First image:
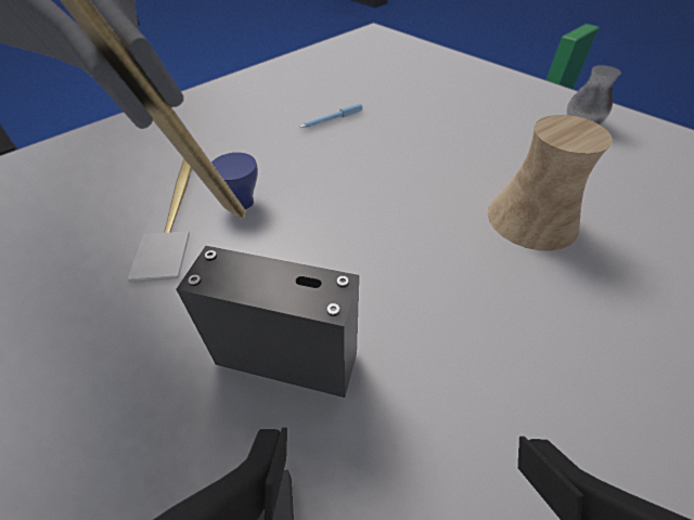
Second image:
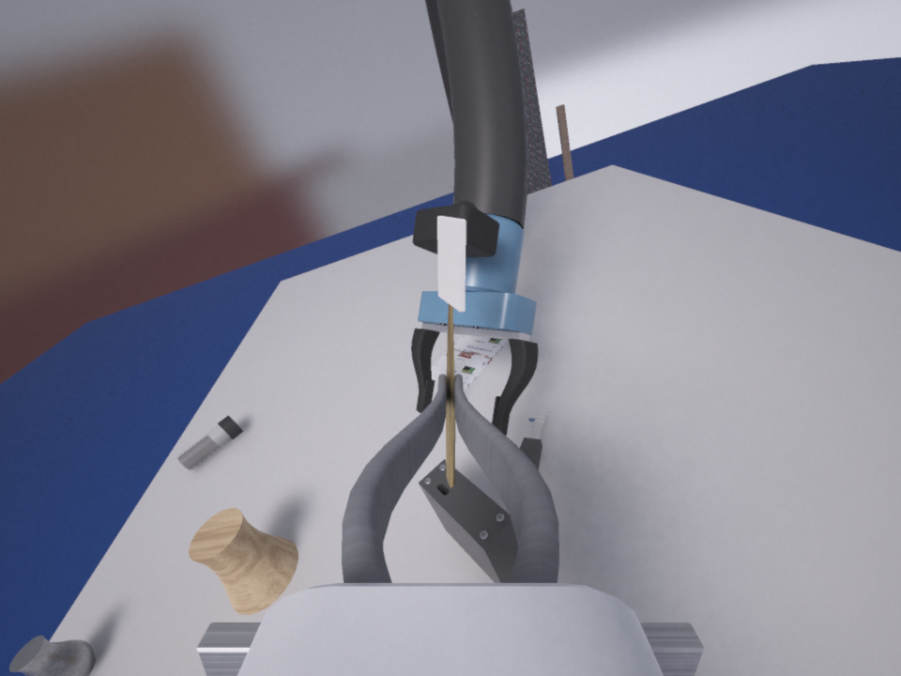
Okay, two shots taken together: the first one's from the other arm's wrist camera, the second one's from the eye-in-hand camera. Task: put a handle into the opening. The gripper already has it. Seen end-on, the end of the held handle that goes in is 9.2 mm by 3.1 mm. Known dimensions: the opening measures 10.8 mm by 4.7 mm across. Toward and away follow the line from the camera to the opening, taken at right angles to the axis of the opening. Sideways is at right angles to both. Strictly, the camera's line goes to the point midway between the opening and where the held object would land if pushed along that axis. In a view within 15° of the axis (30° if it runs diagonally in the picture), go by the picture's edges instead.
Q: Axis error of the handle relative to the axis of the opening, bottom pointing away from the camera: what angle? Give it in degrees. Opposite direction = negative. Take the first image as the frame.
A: 19
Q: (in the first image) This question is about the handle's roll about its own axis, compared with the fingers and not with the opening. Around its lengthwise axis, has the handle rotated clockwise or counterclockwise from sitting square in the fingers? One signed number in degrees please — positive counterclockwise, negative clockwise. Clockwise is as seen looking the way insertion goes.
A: 20
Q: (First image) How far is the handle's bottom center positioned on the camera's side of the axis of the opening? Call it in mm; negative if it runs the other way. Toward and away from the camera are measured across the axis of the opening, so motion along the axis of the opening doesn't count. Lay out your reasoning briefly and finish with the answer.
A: The first image: bottom at (238, 213), opening at (308, 282)
The second image: bottom at (450, 484), opening at (443, 489)
Let g be the gap along the axis, d the offset away from the first image's camera, and s the offset to the right in the first image
s ≈ -20.6 mm
In the first image it looks 26.9 mm out along the axis: 0.63 g + 0.77 d + 0.08 s = 26.9
In the second image it looks 0.1 mm out along the axis: 0.62 g - 0.54 d + 0.56 s = 0.1
Solving: g = 29.8 mm, d = 12.7 mm
=> -12.7
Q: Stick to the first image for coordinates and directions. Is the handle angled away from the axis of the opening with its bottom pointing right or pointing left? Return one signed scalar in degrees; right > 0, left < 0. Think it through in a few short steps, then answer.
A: Bottom at (238, 213)
50 mm back along its center line: (163, 116)
If it were straight, that would be at (198, 68)
The difference has a component of 38.7 px left
At about 4.17 px/mm, that's 38.7 / 4.17 = 9.3 mm
Its upper end leans asin(9.3 / 50) = 11° that way, so its bottom points right
=> 11
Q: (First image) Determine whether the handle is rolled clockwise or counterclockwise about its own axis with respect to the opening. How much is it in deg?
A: 17° clockwise
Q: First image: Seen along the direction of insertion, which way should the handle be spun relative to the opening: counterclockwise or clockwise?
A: It should be spun counterclockwise.
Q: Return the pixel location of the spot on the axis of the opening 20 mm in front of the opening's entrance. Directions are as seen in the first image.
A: (304, 247)
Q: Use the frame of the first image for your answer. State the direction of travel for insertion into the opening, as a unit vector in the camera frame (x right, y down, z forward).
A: [0.02, 0.67, 0.74]
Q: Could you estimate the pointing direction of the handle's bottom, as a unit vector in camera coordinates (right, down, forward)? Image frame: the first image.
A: [0.12, 0.35, 0.93]
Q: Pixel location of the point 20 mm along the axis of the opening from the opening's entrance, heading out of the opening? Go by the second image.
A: (433, 471)
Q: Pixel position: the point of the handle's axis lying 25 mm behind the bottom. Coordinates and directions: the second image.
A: (450, 448)
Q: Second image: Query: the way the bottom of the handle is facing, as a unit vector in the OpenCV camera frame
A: [0.00, 0.94, 0.35]
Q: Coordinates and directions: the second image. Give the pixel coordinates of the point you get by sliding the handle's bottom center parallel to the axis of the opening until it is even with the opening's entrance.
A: (464, 512)
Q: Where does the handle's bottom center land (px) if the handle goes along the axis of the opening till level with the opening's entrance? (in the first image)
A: (253, 268)
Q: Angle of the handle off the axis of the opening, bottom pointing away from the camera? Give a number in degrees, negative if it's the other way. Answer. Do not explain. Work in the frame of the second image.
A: -6
